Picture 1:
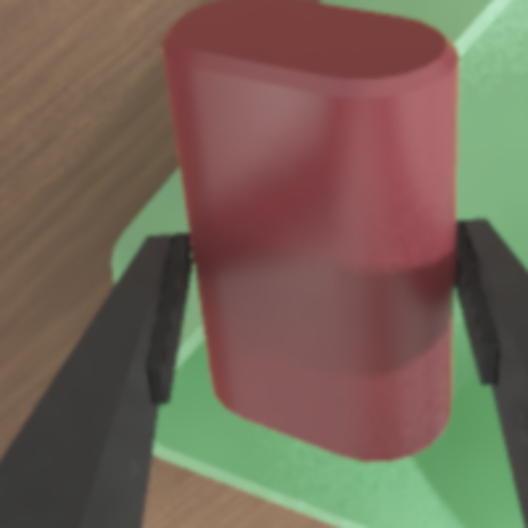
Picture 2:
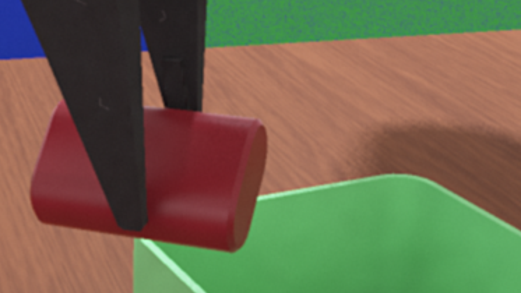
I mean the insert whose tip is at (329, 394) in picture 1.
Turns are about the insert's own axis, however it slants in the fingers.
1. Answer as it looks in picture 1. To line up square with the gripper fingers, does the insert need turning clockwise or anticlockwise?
anticlockwise
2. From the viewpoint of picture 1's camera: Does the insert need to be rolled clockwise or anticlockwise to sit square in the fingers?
anticlockwise
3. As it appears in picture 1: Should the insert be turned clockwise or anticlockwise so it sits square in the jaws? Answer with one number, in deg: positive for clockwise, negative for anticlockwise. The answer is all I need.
-31
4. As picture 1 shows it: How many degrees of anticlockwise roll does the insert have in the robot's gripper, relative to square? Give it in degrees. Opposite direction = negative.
-31
